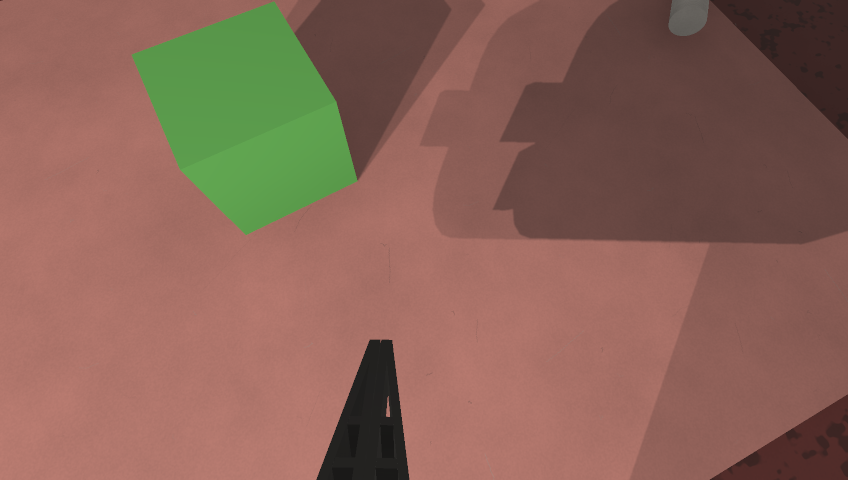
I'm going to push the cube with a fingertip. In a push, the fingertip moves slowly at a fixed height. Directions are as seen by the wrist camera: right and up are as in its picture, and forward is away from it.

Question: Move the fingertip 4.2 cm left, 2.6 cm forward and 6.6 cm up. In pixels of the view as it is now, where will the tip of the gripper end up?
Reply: (263, 134)

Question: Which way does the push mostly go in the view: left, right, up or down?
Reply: up

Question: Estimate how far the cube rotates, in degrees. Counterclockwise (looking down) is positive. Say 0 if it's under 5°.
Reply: 0

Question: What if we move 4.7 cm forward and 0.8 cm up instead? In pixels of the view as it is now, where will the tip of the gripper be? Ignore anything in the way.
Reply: (394, 300)

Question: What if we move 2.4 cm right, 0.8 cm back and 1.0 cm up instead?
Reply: (475, 325)

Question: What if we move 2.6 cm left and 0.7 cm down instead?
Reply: (286, 382)
